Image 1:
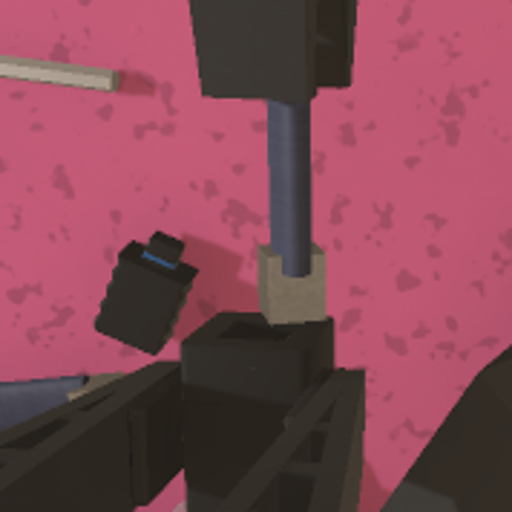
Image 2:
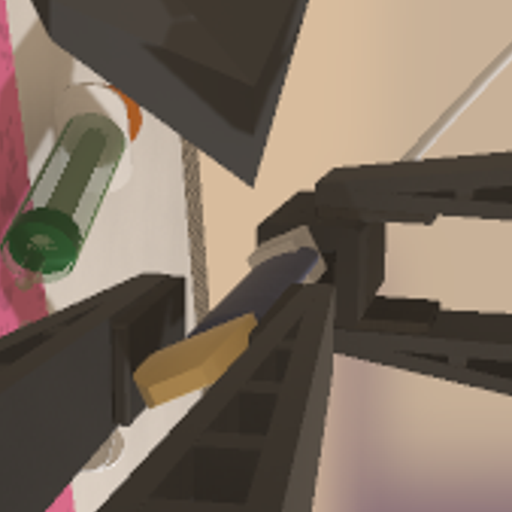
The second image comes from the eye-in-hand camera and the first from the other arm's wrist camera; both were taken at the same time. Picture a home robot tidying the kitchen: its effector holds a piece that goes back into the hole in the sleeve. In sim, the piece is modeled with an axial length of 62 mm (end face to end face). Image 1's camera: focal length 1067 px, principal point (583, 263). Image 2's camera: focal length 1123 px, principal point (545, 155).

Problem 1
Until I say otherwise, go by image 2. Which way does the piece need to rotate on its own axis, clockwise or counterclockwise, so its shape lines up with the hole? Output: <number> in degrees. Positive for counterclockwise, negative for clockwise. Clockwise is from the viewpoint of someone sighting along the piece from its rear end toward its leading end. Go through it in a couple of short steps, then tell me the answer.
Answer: Across its leading end, its midline runs from (285, 234) to (305, 275)
Matched to the hole, that would run from (295, 232) to (294, 277)
So it's rolled about 26° counterclockwise
Final answer: -26

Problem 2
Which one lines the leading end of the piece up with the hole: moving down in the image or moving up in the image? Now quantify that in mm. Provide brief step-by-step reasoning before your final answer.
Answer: Leading end at (295, 254), hole at (307, 275)
Gap along the axis ≈ 2.2 mm
Pushed straight in, it lands at (298, 251)
Its miss has a component of 24.0 px up in the image
Scale that way ≈ 5.1 px/mm
Offset = 24.0 / 5.1 = 4.7 mm
Final answer: 4.7 mm down

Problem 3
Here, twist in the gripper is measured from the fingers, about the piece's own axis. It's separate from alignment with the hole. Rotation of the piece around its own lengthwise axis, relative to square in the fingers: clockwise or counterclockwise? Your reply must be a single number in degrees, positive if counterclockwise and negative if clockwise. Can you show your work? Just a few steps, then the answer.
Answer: Across its leading end, its midline runs from (285, 234) to (305, 275)
Square in the fingers, that would run from (295, 232) to (294, 277)
So it's rolled about 26° counterclockwise
Final answer: 26

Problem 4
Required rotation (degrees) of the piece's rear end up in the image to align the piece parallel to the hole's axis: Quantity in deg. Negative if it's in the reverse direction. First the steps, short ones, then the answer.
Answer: Leading end at (295, 254)
50 mm back along its center line: (208, 352)
If it were straight, that would be at (201, 351)
The difference has a component of 0.5 px down in the image
At about 6.63 px/mm, that's 0.5 / 6.63 = 0.1 mm
Its rear end leans asin(0.1 / 50) = 0° that way
Final answer: 0

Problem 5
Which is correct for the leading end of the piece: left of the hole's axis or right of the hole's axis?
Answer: Left

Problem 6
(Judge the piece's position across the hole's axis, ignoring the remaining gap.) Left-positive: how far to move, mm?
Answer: -1.5 mm
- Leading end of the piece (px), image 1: (292, 314)
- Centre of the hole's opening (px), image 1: (261, 329)
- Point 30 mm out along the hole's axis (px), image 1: (257, 142)
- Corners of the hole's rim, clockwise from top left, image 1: (219, 337), (239, 319), (300, 322), (283, 340)
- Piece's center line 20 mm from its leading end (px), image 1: (290, 192)
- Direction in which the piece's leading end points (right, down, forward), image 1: [-0.05, 0.97, 0.24]
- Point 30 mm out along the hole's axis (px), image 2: (259, 329)
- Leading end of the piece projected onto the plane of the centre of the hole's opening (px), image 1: (292, 328)
